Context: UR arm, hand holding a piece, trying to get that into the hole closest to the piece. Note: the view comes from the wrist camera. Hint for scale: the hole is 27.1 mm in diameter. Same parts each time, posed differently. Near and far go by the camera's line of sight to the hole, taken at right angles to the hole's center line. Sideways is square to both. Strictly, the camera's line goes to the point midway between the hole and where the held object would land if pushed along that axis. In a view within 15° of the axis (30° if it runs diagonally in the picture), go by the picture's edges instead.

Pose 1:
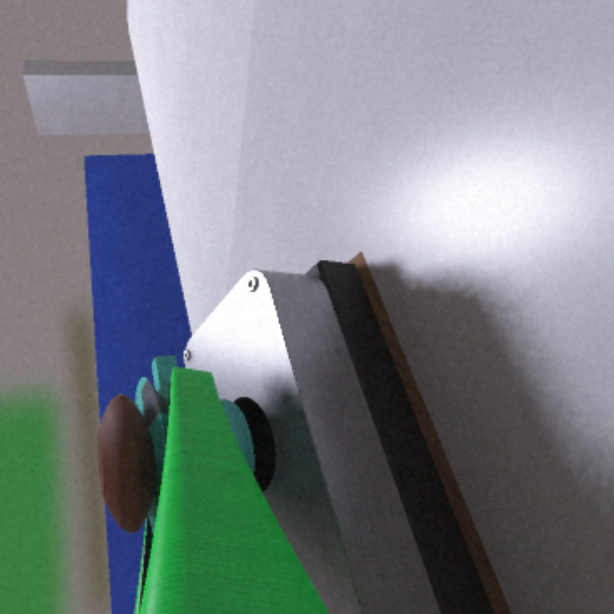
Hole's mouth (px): [246, 444]
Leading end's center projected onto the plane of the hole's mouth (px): [246, 444]

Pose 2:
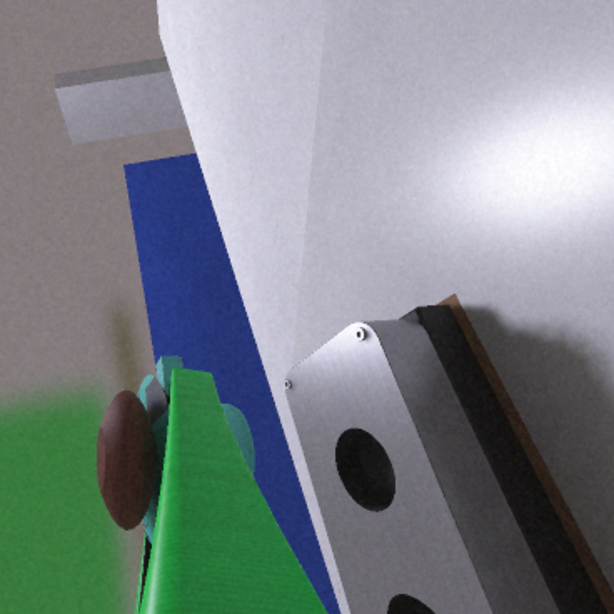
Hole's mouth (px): [362, 468]
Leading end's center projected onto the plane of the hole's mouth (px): [376, 428]

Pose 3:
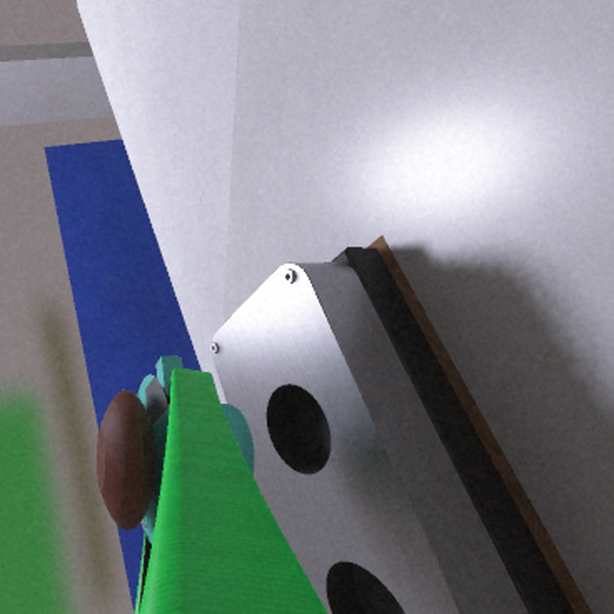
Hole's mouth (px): [295, 428]
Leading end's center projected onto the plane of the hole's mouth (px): [292, 435]

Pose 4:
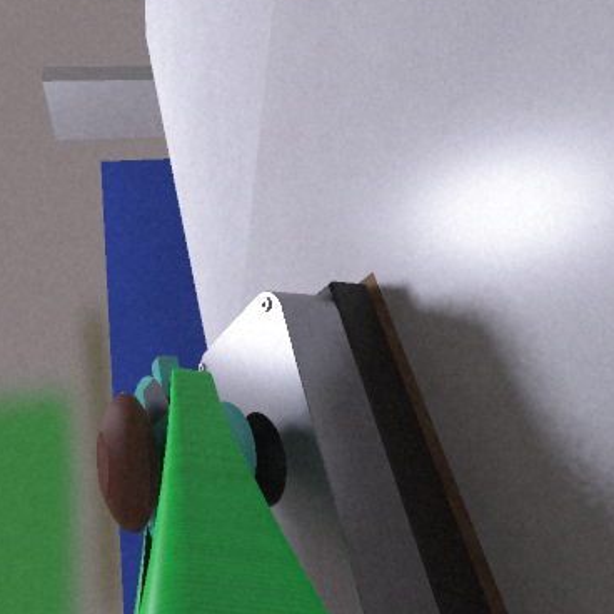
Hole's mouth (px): [258, 458]
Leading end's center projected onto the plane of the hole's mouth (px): [262, 445]

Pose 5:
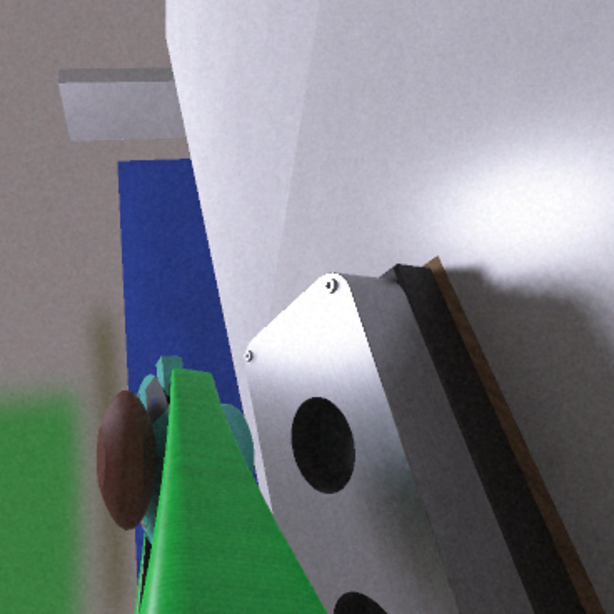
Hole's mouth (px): [319, 444]
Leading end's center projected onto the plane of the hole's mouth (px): [307, 446]

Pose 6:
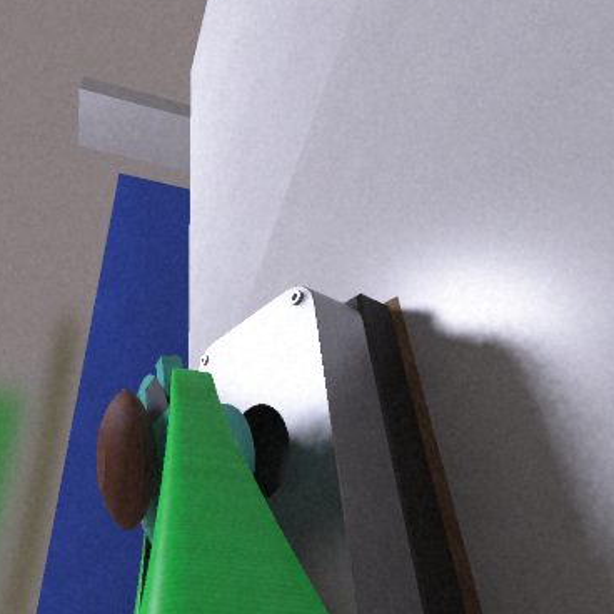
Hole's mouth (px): [255, 450]
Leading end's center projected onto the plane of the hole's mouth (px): [251, 454]

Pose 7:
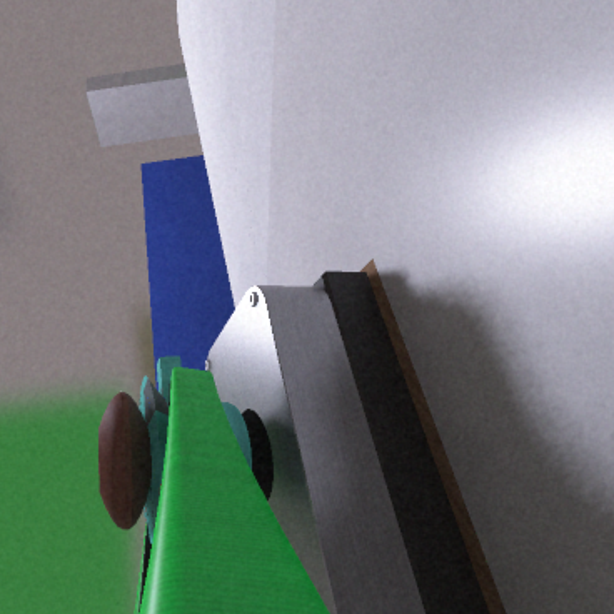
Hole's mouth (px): [252, 456]
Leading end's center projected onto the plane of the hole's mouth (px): [258, 448]
